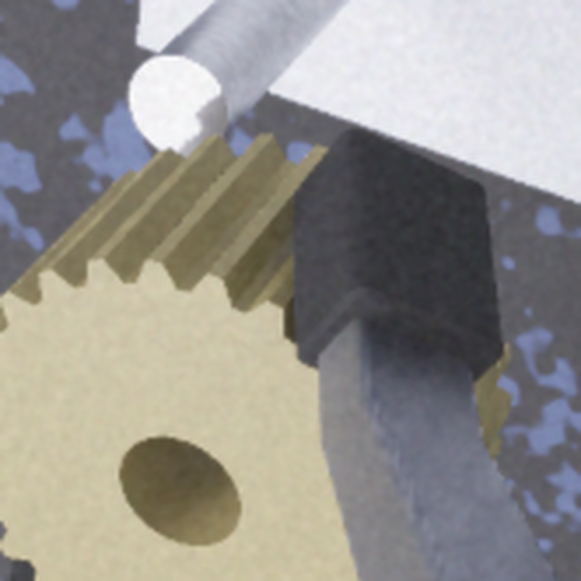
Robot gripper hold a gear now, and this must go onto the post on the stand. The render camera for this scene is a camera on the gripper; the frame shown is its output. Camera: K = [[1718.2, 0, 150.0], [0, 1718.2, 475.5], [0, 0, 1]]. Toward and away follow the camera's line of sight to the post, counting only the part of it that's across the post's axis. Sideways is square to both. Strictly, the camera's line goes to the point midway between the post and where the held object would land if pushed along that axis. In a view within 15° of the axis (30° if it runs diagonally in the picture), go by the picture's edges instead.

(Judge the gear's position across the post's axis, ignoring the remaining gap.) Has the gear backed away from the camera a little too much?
Yes
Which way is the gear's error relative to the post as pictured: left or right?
Right
